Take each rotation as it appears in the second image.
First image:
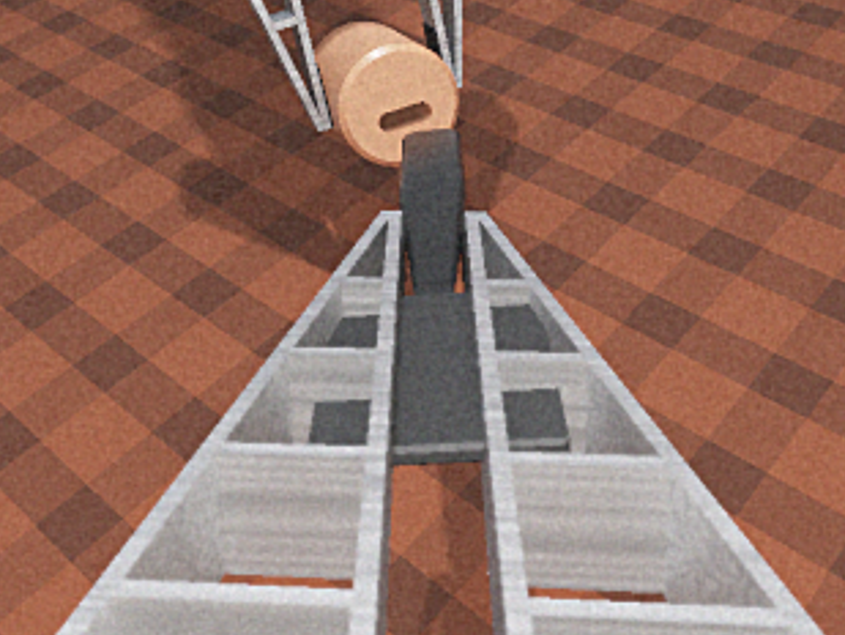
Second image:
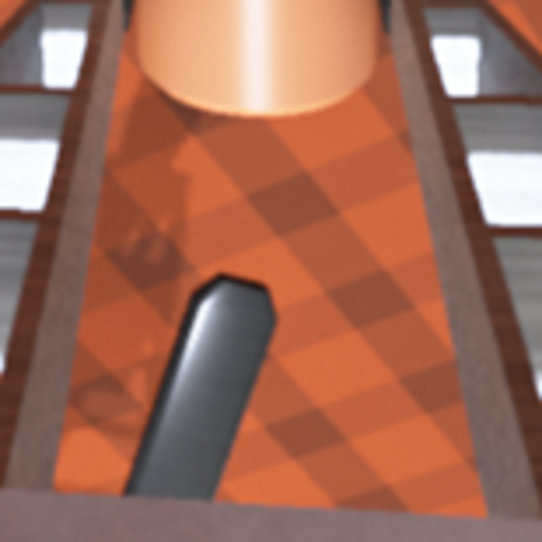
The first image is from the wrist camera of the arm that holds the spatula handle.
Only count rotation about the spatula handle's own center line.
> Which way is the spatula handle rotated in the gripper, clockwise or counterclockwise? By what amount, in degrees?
Clockwise, 5.4°
